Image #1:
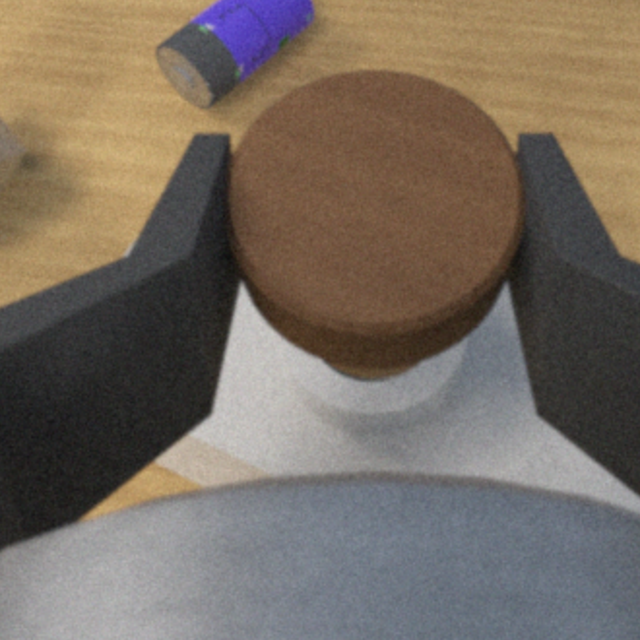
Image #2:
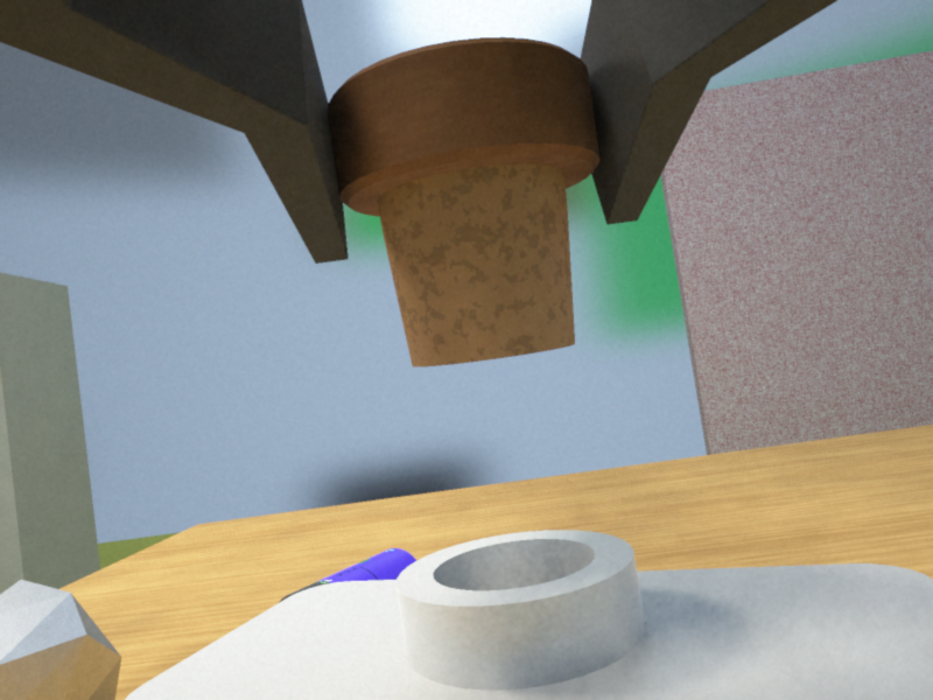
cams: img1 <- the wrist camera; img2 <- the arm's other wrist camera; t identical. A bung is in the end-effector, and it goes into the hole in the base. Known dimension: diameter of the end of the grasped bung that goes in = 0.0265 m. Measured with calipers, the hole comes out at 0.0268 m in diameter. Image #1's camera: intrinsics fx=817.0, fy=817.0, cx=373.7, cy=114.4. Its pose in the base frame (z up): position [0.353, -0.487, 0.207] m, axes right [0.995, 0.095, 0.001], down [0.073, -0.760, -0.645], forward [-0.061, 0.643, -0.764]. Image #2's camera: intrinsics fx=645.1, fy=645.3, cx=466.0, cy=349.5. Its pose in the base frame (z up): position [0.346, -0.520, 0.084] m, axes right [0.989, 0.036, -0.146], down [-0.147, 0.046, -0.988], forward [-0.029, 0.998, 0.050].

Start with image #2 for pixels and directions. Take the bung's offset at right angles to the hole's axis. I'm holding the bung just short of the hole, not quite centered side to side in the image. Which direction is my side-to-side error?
Rightward.
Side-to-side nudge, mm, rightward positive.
-1.6 mm
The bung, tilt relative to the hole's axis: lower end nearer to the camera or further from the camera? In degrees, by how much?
further, 5 degrees
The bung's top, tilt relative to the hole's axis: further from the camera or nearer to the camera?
nearer
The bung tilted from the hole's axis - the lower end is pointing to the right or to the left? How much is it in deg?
left, 1 degree
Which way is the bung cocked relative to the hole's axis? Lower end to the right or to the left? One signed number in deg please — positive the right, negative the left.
-1
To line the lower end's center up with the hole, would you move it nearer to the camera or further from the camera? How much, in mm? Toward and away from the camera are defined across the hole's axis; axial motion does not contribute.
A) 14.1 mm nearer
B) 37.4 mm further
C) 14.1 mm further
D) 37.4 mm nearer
C
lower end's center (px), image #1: [373, 303]
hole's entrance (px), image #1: [372, 317]
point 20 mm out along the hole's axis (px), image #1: [372, 268]
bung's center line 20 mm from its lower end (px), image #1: [374, 248]
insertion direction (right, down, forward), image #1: [0.00, 0.65, 0.76]
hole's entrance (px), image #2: [513, 561]
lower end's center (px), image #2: [493, 354]
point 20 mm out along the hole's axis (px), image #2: [495, 441]
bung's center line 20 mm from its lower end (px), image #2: [474, 217]
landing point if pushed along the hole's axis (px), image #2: [528, 588]
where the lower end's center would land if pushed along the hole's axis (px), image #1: [373, 386]
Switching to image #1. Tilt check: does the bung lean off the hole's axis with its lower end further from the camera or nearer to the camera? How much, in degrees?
further, 5 degrees
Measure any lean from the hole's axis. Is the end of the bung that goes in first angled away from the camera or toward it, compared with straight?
away
